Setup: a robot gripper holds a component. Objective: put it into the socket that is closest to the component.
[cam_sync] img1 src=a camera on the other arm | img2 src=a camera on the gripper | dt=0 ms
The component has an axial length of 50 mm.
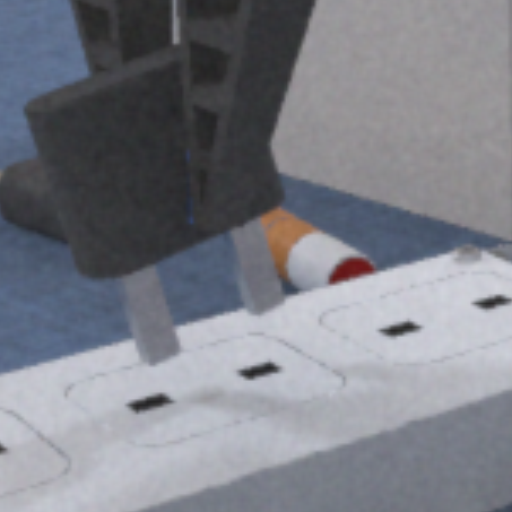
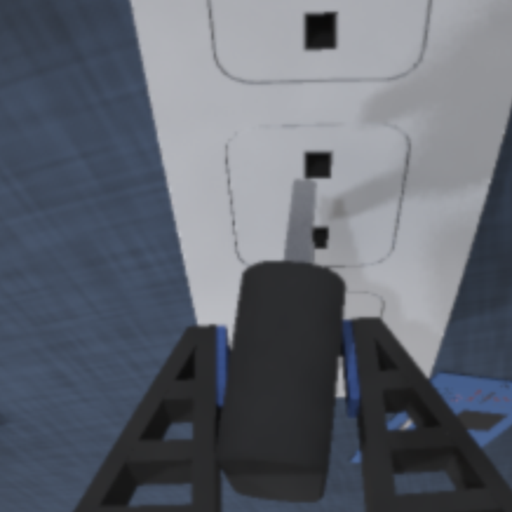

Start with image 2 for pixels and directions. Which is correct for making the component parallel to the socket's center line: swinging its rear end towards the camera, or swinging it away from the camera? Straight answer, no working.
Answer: Towards

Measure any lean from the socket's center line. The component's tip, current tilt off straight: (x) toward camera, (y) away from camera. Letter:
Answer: x

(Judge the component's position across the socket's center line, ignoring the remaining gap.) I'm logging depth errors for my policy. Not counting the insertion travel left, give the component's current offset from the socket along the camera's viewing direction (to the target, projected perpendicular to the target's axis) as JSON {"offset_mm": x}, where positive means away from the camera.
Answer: {"offset_mm": -4.4}

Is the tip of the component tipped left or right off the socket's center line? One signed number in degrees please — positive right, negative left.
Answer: +9
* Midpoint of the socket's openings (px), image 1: (205, 386)
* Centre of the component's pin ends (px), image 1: (215, 333)
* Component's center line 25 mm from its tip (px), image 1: (174, 204)
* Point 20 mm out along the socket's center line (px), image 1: (197, 280)
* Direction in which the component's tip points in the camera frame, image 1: [0.27, 0.94, 0.22]
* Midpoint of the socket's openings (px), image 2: (317, 203)
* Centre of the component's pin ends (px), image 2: (305, 220)
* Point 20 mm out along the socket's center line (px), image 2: (324, 283)
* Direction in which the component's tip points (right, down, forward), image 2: [0.12, -0.94, 0.32]
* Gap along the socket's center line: 8.0 mm
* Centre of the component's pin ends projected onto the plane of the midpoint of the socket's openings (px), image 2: (302, 190)
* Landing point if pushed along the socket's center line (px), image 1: (218, 375)
